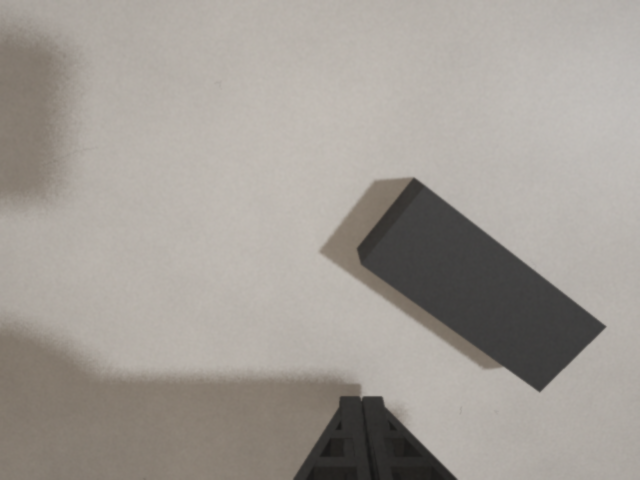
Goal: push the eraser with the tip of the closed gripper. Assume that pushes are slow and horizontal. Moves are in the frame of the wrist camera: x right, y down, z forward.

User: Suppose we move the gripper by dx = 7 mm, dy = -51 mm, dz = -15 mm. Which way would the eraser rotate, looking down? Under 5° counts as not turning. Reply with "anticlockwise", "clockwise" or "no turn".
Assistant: clockwise

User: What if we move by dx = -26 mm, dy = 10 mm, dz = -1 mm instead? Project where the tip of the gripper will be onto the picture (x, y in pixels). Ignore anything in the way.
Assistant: (250, 455)
